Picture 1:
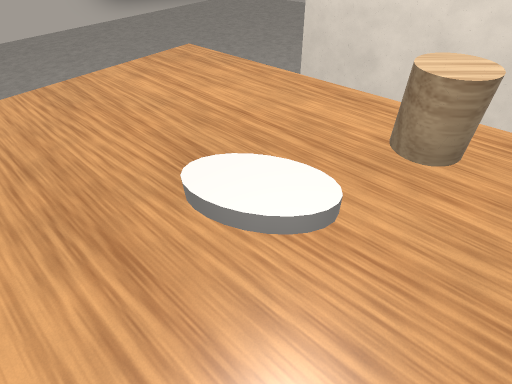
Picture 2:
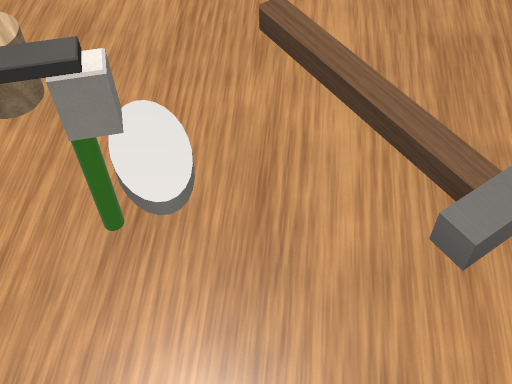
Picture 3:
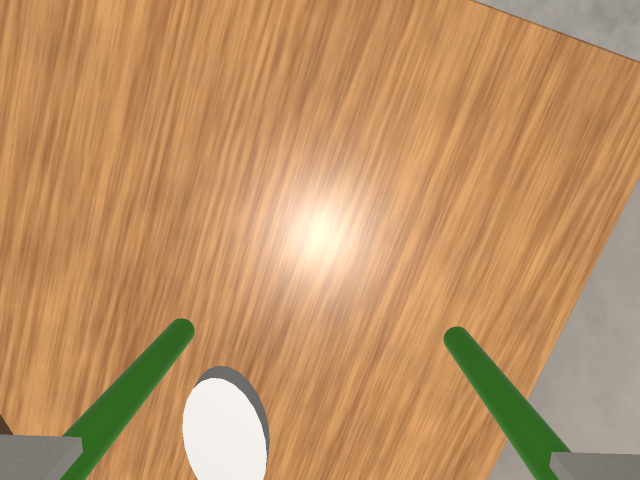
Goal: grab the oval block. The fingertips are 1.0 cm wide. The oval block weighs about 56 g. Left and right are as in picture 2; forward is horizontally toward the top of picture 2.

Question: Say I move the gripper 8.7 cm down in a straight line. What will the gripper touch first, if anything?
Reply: Nothing
